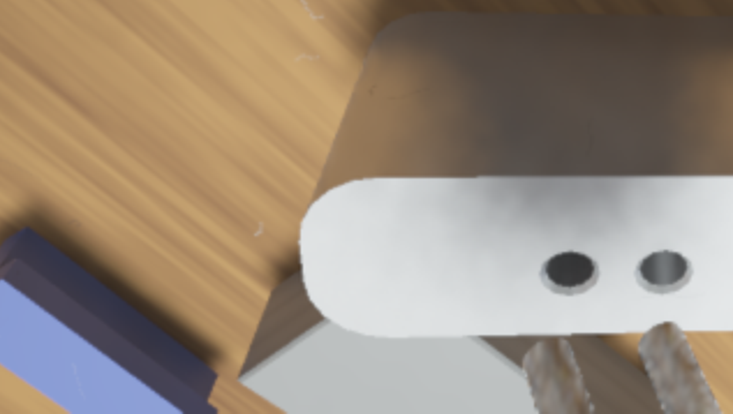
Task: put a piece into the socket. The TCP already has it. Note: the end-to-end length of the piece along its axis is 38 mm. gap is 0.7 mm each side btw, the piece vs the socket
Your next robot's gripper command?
Swing the piece's tail end 19 deg left, pivoting on its tip. Twist it 12 deg counterclockwise, as seen from its tail end. Move the piece 1 mm right and 17 mm farther from the camera. Then push it straight in.
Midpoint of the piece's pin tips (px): [604, 347]
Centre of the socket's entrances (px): [617, 273]
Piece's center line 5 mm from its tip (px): [621, 389]
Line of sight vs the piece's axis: 53 deg
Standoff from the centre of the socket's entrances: 25 mm
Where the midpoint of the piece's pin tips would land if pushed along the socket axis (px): [607, 170]
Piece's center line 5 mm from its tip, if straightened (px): [604, 392]
